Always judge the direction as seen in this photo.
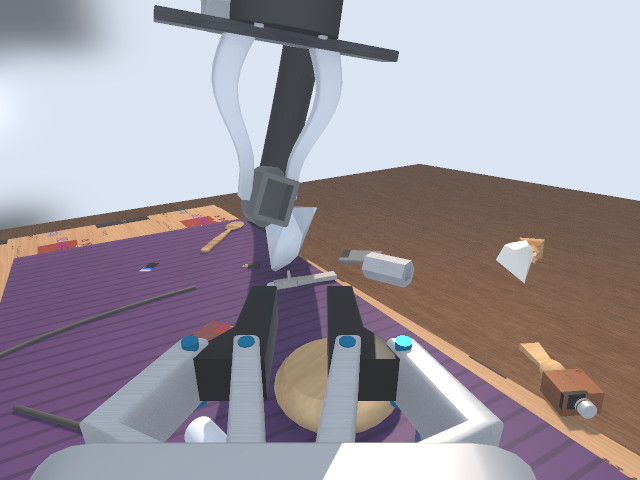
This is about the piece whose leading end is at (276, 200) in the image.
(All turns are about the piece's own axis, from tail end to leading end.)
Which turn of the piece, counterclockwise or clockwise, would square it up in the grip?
counterclockwise
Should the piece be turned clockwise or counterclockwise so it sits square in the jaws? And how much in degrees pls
counterclockwise, 13 deg
